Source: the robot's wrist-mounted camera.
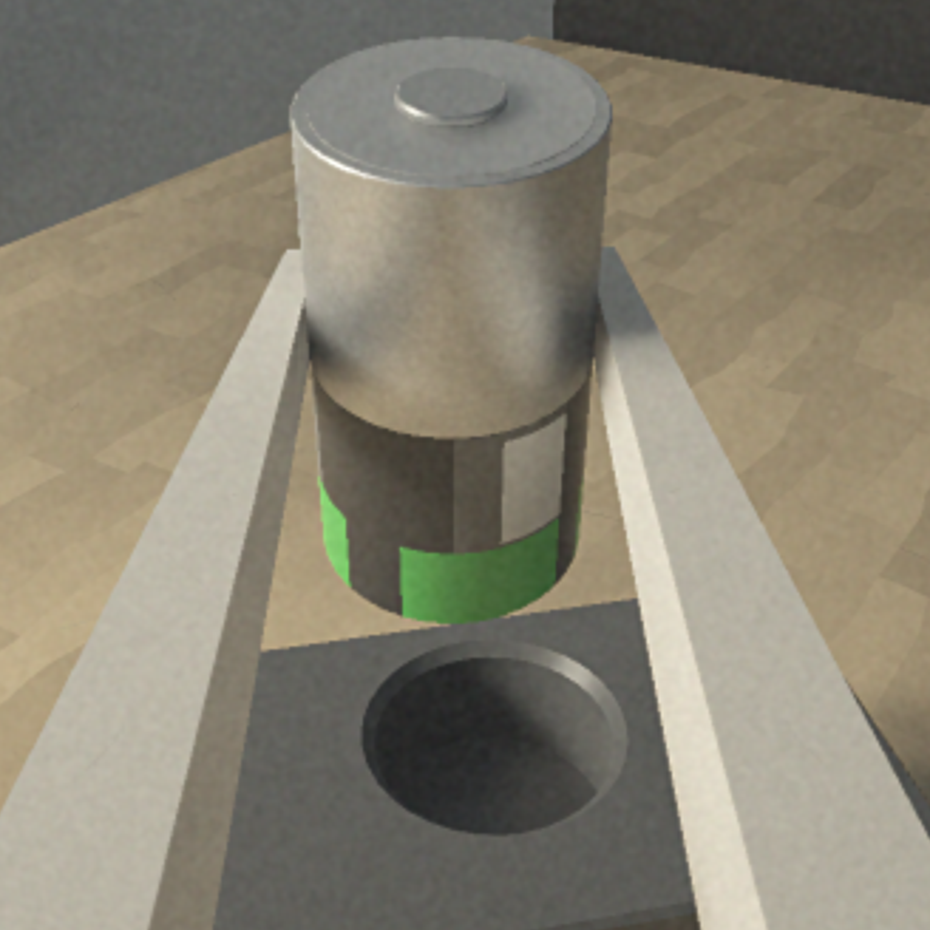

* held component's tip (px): [451, 526]
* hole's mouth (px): [493, 729]
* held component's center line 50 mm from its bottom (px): [451, 194]
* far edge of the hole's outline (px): [492, 648]
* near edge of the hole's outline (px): [495, 824]
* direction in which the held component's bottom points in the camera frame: [0.01, 0.82, 0.58]
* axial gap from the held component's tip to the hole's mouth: 38 mm
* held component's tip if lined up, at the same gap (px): [495, 508]
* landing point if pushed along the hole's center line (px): [453, 749]
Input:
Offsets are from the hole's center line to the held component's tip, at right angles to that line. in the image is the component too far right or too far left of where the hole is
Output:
too far left
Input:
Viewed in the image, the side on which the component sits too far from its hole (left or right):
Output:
Left
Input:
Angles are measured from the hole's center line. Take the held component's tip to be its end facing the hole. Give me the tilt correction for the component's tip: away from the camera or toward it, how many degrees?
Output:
Toward the camera, 9°
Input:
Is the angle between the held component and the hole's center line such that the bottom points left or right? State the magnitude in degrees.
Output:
left, 1°
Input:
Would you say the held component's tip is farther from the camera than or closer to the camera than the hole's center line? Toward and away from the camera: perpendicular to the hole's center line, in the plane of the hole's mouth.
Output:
closer
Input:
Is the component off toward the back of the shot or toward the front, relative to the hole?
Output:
Toward the front
